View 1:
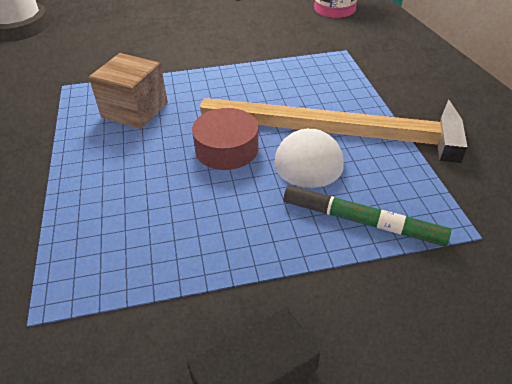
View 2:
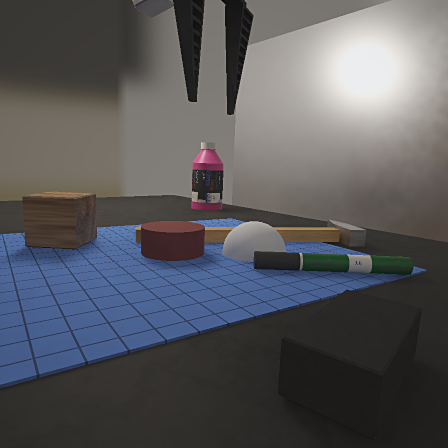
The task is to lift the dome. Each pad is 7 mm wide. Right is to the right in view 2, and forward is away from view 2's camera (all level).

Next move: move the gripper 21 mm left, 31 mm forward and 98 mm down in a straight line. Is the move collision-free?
Yes
